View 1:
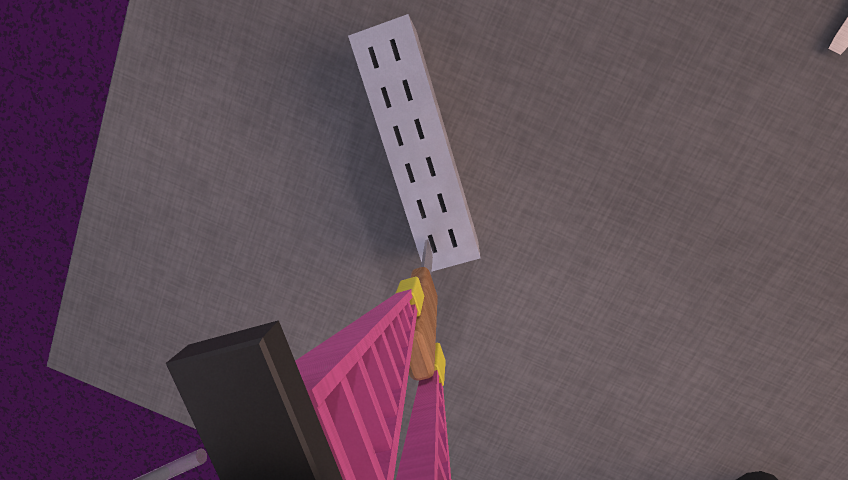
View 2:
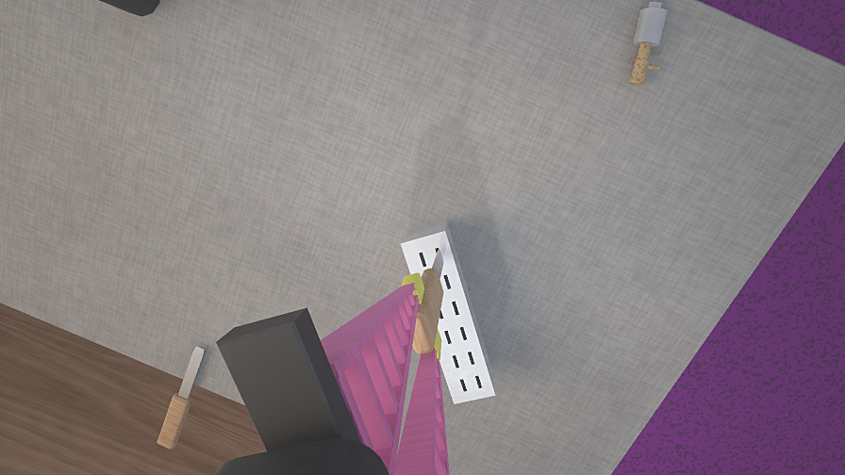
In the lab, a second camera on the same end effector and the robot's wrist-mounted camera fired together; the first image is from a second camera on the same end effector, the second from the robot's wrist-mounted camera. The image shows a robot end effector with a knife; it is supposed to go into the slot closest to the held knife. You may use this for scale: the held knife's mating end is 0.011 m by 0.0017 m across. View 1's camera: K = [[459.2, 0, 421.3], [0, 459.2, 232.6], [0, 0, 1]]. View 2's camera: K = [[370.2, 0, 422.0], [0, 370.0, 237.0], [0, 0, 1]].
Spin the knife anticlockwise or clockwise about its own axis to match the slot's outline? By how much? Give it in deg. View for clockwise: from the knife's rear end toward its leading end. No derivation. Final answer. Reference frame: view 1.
0°

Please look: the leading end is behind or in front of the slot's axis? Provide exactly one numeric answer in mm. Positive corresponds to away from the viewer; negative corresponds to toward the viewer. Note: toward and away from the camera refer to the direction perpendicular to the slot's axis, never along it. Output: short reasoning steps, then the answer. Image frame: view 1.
View 1: leading end at (429,245), slot at (432,243)
View 2: leading end at (441,254), slot at (438,255)
Let g be the gap along the axis, d the offset away from view 1's camera, and s the offset to the right in view 1
s ≈ -1.7 mm
In view 1 it looks 1.7 mm out along the axis: 0.26 g + 0.96 d + 0.01 s = 1.7
In view 2 it looks -0.5 mm out along the axis: 0.28 g - 0.95 d - 0.1 s = -0.5
Solving: g = 1.9 mm, d = 1.3 mm
Answer: 1.3

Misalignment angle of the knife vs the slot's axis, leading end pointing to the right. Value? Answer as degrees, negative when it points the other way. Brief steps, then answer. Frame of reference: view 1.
Leading end at (429,245)
50 mm back along its center line: (426,272)
If it were straight, that would be at (422,270)
The difference has a component of 3.7 px to the right
At about 1.89 px/mm, that's 3.7 / 1.89 = 2.0 mm
Its rear end leans asin(2.0 / 50) = 2° that way, so its leading end points to the left
Answer: -2

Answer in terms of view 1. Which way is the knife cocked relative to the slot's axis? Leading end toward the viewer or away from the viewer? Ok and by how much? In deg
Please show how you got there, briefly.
If it were straight, the knife would be seen about 16° from end-on
It's seen about 17° from end-on
Its rear end leans 17 - 16 = 1° away from the viewer, so its leading end points toward the viewer
Answer: 1° toward
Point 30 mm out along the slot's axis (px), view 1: (429,257)
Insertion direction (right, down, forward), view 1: [0.08, -0.23, 0.97]
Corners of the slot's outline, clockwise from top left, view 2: (434,248), (438,247), (442,261), (439,262)
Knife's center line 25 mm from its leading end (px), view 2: (438,263)
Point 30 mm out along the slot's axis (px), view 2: (437,266)
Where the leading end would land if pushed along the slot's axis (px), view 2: (441,254)
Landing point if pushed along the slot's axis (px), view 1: (429,245)
